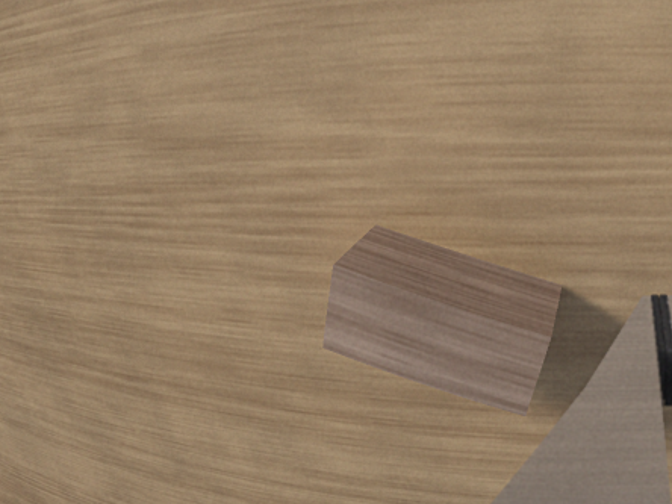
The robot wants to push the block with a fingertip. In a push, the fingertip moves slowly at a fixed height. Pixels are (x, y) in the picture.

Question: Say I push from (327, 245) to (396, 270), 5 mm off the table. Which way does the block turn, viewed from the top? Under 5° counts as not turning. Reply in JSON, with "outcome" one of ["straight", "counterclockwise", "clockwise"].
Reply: {"outcome": "straight"}
